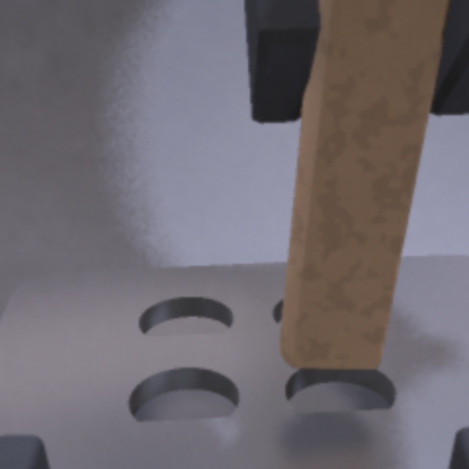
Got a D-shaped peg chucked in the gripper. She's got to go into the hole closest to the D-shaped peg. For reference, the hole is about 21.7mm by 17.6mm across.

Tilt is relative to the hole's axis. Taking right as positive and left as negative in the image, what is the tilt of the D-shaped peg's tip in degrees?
-4.6°
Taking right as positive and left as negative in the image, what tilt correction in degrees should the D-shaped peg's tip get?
4.6°
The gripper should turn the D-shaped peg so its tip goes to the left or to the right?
So the tip goes to the right.
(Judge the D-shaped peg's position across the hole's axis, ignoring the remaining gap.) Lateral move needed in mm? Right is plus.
2.4 mm
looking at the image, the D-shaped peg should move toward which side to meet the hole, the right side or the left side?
the right side
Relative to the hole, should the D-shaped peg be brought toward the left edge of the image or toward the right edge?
It should be brought toward the right edge.
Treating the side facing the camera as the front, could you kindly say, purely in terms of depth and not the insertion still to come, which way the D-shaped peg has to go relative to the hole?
Toward the back
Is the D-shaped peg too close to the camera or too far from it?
Too close
